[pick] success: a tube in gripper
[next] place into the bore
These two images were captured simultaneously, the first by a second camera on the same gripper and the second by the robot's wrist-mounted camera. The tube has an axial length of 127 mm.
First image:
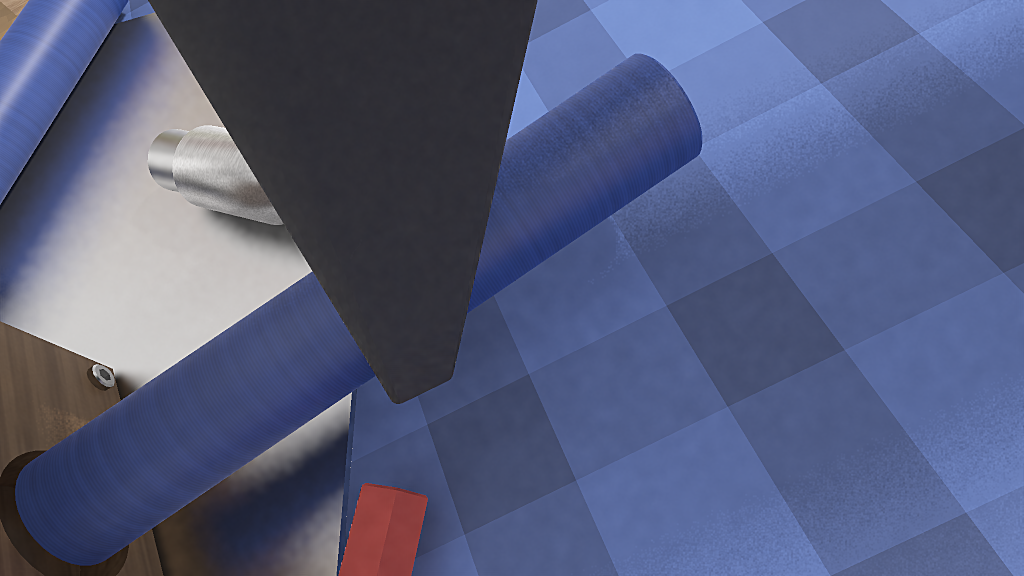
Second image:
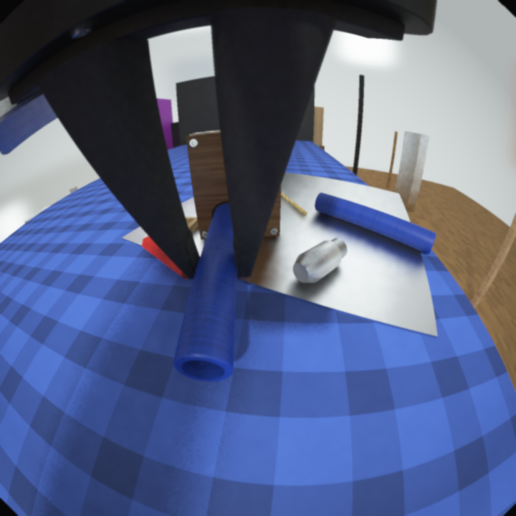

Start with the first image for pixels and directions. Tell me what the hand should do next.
It's lined up and straight, so push it straight in.
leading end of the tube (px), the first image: (71, 509)
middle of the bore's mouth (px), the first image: (68, 516)
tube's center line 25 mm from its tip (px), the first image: (191, 428)
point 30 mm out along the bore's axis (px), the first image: (211, 419)
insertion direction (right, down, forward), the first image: [-0.83, 0.56, -0.02]
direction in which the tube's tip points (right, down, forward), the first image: [-0.83, 0.56, -0.02]
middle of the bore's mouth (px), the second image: (227, 216)
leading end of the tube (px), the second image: (227, 215)
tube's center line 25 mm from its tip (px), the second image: (224, 230)
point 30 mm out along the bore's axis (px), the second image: (224, 234)
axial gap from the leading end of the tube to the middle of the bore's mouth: 1.9 mm
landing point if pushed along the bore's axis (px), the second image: (227, 215)
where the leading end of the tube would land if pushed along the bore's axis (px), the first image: (62, 515)

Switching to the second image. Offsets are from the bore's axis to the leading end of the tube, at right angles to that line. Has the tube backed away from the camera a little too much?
No

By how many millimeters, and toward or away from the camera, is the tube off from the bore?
1.3 mm toward the camera.
